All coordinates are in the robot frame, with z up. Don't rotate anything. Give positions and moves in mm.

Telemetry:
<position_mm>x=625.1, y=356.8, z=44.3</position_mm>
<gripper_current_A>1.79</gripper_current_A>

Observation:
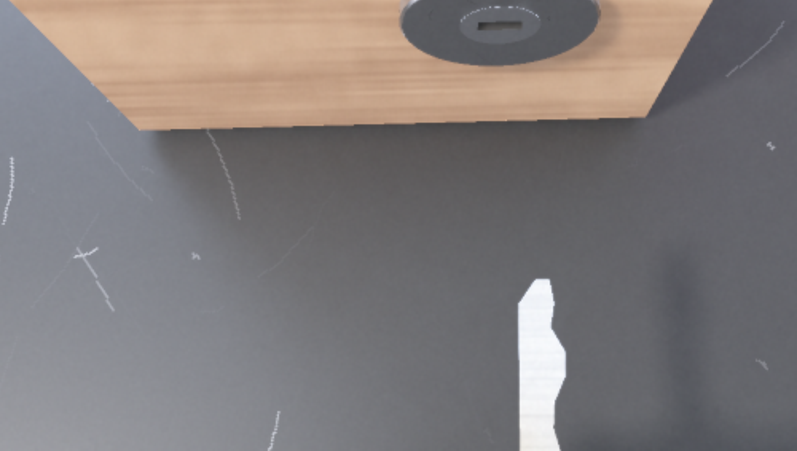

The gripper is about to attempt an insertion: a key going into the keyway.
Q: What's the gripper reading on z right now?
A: 44.3 mm
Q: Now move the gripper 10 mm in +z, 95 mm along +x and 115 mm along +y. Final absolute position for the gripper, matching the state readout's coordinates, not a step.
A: x=720.1, y=471.8, z=54.3
